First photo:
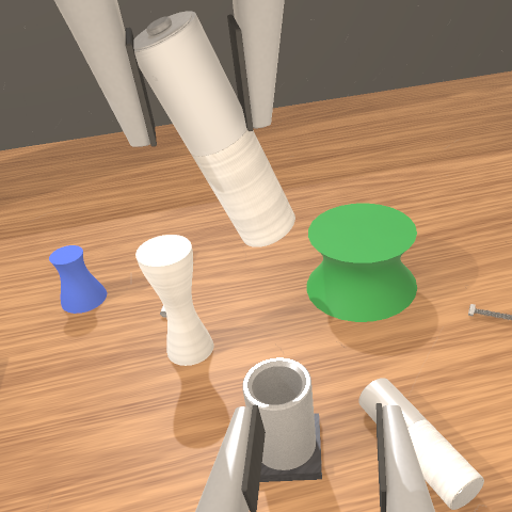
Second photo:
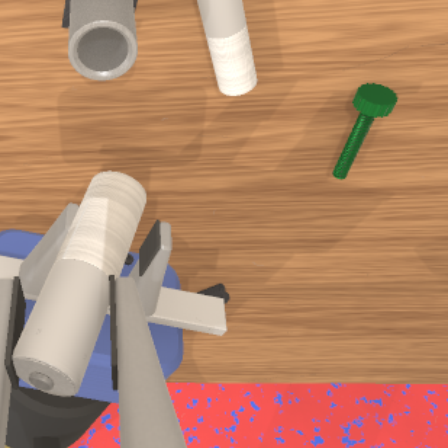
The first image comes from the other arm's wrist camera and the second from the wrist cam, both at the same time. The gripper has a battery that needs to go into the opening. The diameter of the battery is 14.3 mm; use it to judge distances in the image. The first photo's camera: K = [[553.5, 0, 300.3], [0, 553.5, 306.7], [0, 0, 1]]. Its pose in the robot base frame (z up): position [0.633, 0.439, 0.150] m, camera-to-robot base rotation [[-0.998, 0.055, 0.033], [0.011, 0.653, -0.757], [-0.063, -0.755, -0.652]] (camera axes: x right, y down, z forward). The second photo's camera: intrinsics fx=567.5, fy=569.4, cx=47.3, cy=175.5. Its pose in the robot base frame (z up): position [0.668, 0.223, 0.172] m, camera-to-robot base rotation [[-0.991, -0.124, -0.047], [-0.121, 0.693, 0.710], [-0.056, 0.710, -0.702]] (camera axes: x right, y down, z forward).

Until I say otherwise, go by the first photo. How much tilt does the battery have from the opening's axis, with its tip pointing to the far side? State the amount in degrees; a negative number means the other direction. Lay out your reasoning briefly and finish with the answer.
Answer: If it were straight, the battery would be seen about 58° from end-on
It's seen about 56° from end-on
Its rear end leans 58 - 56 = 2° to the near side, so its tip points to the far side
Answer: +2
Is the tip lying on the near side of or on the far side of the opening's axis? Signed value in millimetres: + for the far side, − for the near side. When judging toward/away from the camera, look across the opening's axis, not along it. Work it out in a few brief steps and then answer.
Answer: The first photo: tip at (269, 227), opening at (276, 382)
The second photo: tip at (118, 191), opening at (102, 52)
Let g be the gap along the axis, d the offset away from the first photo's camera, and s the offset to the right in the first photo
s ≈ 3.3 mm
In the first photo it looks 37.7 mm out along the axis: 0.67 g + 0.74 d - 0.01 s = 37.7
In the second photo it looks 33.3 mm out along the axis: 0.55 g - 0.83 d + 0.08 s = 33.3
Solving: g = 57.9 mm, d = -1.4 mm
Answer: -1.4
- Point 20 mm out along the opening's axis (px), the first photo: (270, 336)
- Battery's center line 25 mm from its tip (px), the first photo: (222, 142)
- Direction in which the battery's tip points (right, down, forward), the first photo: [0.37, 0.64, 0.67]
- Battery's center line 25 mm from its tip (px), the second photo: (85, 273)
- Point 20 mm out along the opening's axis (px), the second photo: (103, 91)
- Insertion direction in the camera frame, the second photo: [0.06, -0.71, 0.70]
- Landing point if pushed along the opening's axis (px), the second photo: (112, 57)
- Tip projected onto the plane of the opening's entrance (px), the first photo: (287, 384)
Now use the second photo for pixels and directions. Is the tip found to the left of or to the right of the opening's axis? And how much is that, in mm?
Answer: Right, 3.1 mm
